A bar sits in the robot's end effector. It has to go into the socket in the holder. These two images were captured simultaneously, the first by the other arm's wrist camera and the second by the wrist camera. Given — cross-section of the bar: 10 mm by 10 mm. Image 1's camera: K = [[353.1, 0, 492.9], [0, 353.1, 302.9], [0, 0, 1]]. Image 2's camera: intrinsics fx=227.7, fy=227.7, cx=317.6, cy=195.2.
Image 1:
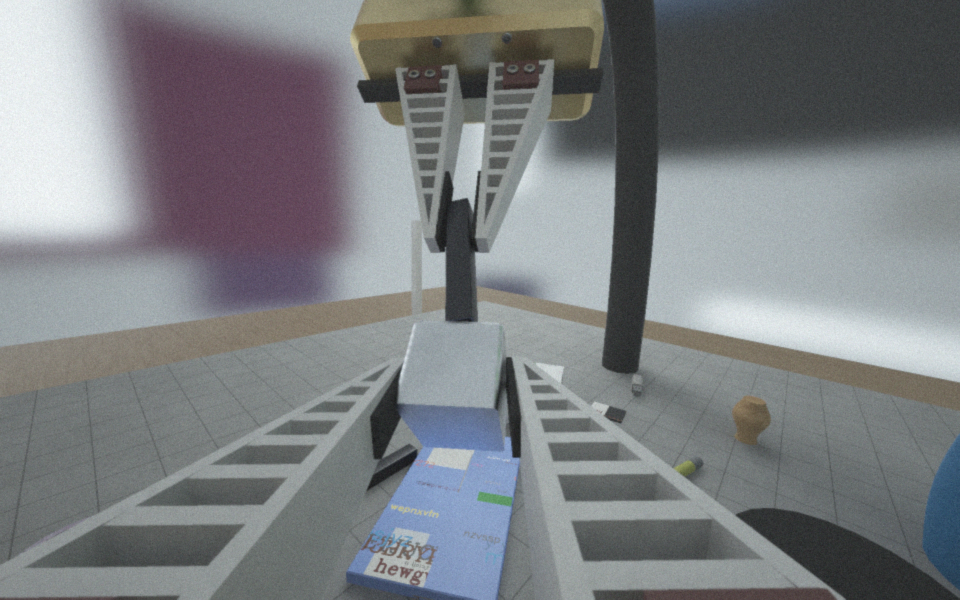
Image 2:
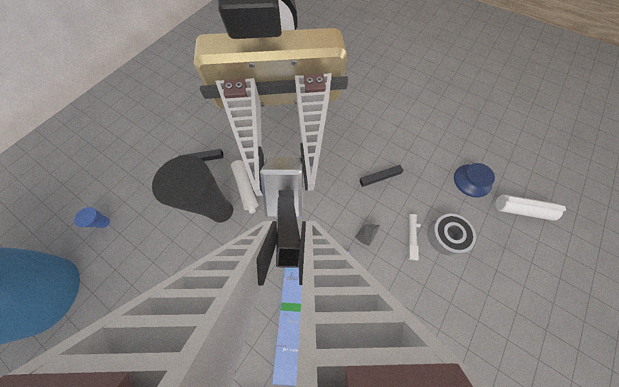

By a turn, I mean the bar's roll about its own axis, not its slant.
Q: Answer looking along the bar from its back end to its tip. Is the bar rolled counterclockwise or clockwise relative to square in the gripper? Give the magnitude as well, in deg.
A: Clockwise, 8°
